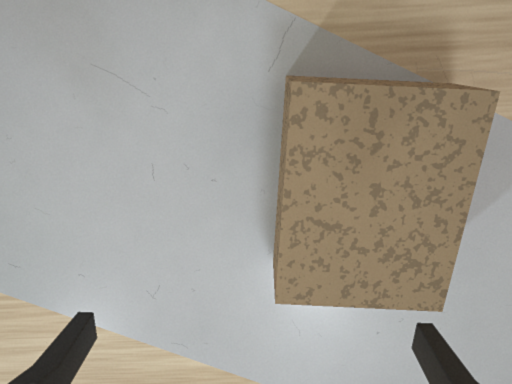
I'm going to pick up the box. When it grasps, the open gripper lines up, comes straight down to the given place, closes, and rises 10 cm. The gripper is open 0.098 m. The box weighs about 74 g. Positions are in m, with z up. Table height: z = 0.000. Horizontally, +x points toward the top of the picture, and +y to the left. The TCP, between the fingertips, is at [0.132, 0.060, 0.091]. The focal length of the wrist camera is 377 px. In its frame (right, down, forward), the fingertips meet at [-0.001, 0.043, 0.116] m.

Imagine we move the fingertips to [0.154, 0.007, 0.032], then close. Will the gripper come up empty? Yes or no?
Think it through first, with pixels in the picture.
Open fingertips: [266, 193] and [494, 199]
Their height above the table: 0.032 m
Way in: clear.
The fingers overlap it by 0.005 m from their tips.
Width at the pads: 0.078 m
Once gripped, the pads press on it head-on.
Weight: about 74 g
Center of mass: [364, 193], 0.004 m horizontally from the middle of where it's gripped
The pads can hold that.
Answer: No
